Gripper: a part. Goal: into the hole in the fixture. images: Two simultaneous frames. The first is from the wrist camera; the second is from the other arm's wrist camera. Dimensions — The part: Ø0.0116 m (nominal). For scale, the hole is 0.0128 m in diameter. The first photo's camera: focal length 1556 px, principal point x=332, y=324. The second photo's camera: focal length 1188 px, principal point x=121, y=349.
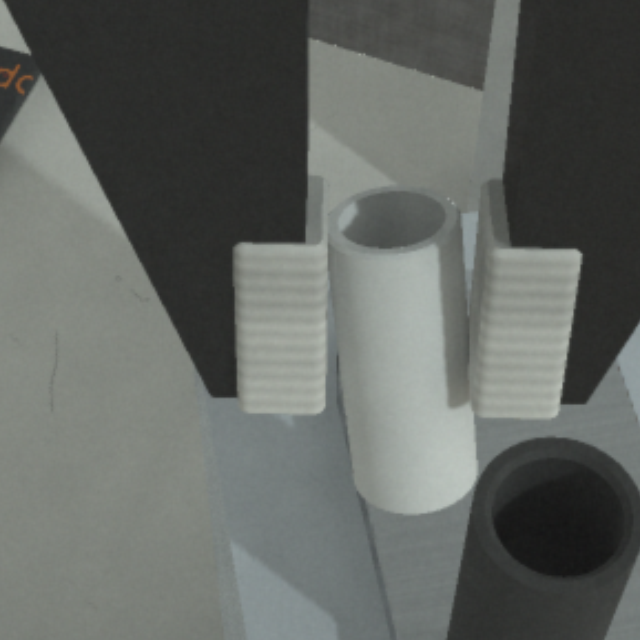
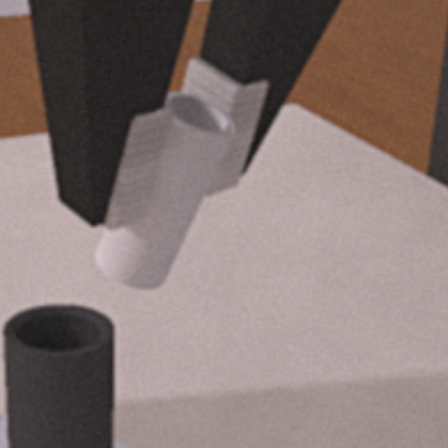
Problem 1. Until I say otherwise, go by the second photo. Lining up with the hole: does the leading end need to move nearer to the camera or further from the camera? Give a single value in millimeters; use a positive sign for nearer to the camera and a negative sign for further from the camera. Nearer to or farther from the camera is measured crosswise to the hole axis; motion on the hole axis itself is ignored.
9.1

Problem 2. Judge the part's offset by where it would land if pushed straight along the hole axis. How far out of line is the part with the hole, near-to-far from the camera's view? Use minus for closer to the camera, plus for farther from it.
+9.1 mm

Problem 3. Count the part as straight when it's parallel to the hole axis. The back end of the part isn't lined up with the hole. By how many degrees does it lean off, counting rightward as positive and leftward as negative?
+18.9°

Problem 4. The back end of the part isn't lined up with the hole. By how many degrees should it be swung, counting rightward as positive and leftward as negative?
-18.9°

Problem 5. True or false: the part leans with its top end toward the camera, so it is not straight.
True

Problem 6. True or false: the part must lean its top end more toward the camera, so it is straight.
False
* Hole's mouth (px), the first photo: x=559, y=512
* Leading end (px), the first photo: x=415, y=472
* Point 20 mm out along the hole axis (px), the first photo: x=590, y=405
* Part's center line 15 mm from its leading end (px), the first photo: x=403, y=342
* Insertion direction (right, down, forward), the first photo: [-0.01, 0.56, 0.83]
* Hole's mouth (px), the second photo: x=58, y=328
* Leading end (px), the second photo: x=130, y=265
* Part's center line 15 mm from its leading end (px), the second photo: x=165, y=186
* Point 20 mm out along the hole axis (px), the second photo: x=56, y=203
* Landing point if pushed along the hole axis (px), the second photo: x=130, y=301
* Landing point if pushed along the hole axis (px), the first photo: x=411, y=503
